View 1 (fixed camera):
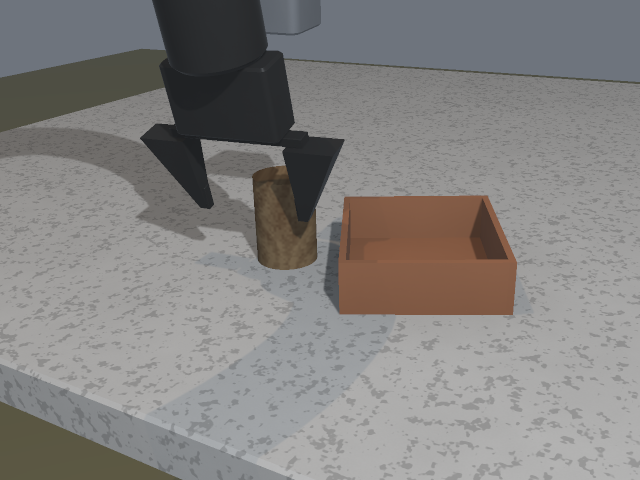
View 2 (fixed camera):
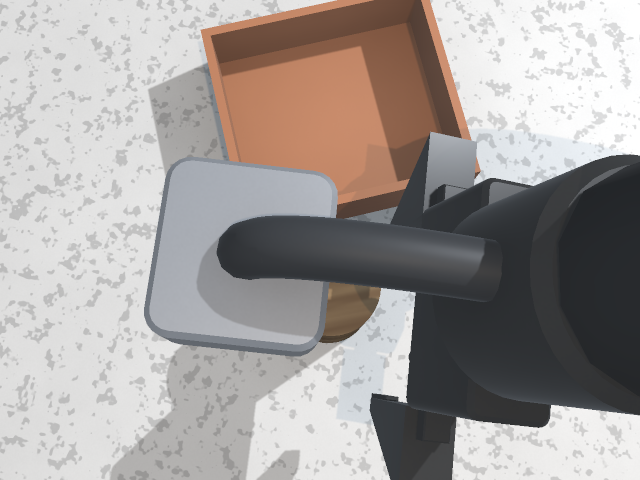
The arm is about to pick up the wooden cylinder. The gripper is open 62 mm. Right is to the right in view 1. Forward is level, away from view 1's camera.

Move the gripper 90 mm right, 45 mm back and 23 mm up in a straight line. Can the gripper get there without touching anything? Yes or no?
Yes
